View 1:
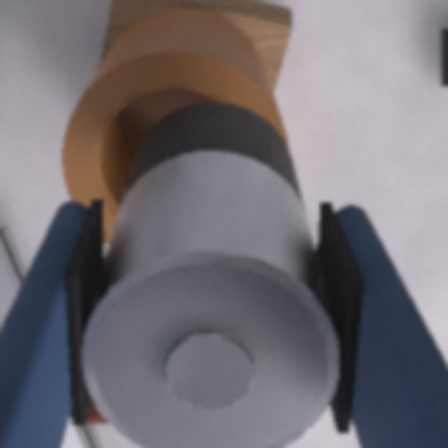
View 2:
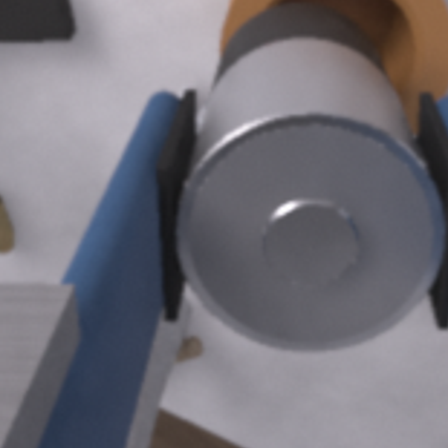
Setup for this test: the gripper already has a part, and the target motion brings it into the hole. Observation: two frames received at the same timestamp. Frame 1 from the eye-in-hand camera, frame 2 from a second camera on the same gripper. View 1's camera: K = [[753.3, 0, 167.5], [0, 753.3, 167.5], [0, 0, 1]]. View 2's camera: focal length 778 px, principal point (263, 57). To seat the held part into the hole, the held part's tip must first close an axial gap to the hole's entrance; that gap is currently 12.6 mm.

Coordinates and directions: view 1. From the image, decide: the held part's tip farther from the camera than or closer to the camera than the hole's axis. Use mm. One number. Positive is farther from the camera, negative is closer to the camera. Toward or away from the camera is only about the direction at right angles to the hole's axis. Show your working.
View 1: tip at (212, 179), hole at (175, 164)
View 2: tip at (299, 83), hole at (337, 56)
Let g be the gap along the axis, d the offset away from view 1's camera, and s the offset to the right in view 1
s ≈ 7.9 mm
In view 1 it looks 2.1 mm out along the axis: 0.34 g + 0.94 d - 0.07 s = 2.1
In view 2 it looks 4.1 mm out along the axis: 0.32 g - 0.92 d - 0.21 s = 4.1
Solving: g = 12.8 mm, d = -1.8 mm
=> -1.8
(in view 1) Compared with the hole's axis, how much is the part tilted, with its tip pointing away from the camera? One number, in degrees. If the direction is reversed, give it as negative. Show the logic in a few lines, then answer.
If it were straight, the part would be seen about 21° from end-on
It's seen about 23° from end-on
Its tail end leans 23 - 21 = 2° farther from the camera, so its tip points closer to the camera
=> -2
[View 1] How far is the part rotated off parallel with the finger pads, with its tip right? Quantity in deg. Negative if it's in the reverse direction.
1
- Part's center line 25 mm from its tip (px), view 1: (211, 236)
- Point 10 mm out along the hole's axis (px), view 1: (173, 181)
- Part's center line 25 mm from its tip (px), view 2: (302, 130)
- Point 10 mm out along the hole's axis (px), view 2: (339, 72)
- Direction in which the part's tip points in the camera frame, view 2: [0.02, -0.28, 0.96]
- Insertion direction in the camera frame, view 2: [0.04, -0.32, 0.95]
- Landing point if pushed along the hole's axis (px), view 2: (299, 63)
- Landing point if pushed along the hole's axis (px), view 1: (211, 158)
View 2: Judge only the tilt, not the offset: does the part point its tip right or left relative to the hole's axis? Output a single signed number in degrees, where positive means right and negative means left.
-1
